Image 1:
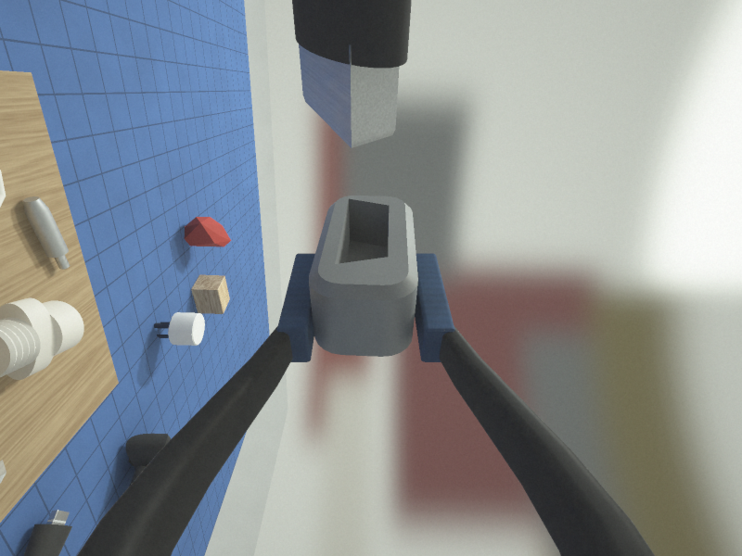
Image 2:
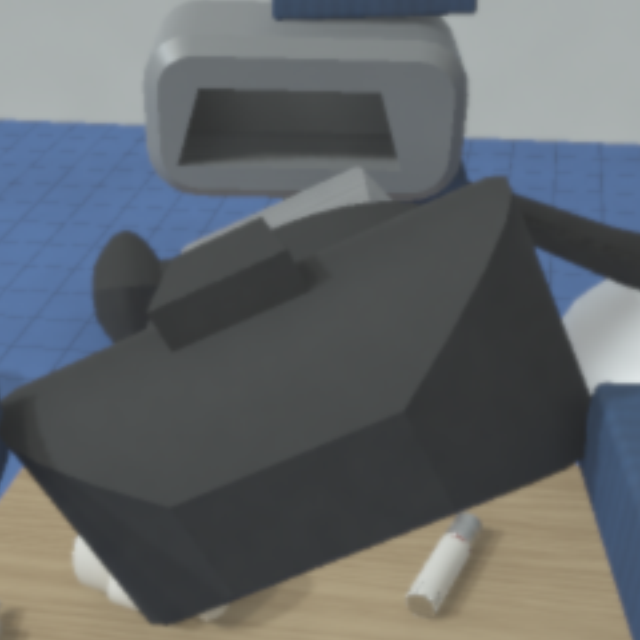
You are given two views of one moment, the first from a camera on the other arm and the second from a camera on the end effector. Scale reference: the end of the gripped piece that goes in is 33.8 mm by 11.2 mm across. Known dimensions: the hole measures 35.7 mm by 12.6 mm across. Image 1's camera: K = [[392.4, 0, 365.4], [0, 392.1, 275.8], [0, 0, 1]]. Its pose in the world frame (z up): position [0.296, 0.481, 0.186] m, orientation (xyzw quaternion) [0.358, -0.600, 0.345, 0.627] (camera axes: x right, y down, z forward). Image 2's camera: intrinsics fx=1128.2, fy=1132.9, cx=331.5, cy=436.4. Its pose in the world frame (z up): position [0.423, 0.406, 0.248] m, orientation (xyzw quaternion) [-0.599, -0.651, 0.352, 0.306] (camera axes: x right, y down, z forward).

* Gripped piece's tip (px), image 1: [347, 119]
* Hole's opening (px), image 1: [365, 227]
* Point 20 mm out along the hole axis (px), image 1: [365, 155]
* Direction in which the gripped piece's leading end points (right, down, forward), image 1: [-0.01, 0.76, 0.64]
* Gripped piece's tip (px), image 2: [287, 238]
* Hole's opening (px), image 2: [289, 130]
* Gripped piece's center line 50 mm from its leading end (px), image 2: [309, 458]
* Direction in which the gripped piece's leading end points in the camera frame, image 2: [-0.08, -0.59, 0.81]
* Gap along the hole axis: 28.5 mm
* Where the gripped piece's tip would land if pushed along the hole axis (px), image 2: [290, 155]
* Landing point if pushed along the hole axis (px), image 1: [350, 227]
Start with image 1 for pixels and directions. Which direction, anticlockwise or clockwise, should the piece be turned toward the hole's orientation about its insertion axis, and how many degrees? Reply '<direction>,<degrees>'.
clockwise,26
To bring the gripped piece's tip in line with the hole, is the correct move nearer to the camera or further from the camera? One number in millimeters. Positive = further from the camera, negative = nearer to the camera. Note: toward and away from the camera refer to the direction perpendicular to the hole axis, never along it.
-0.2
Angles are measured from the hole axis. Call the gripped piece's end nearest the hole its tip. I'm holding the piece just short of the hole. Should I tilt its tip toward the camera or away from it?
Toward the camera.
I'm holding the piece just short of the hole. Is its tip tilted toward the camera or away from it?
Away from the camera.
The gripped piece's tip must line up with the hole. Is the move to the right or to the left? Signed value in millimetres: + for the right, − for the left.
+4.2
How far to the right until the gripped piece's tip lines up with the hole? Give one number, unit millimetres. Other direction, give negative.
+4.2
